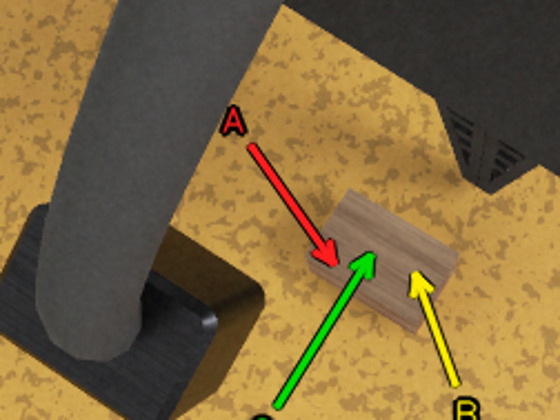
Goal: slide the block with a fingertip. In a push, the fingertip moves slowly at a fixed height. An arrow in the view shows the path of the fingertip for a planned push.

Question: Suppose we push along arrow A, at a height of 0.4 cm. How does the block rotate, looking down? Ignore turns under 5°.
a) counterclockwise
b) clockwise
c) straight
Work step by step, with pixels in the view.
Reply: The push goes from [251, 146] to [333, 262].
In the view, it goes mostly down.
The center of mass is at [382, 262].
The push's line passes left of the center of mass.
Pushing down, left of the center of mass, turns it counterclockwise.
Answer: a
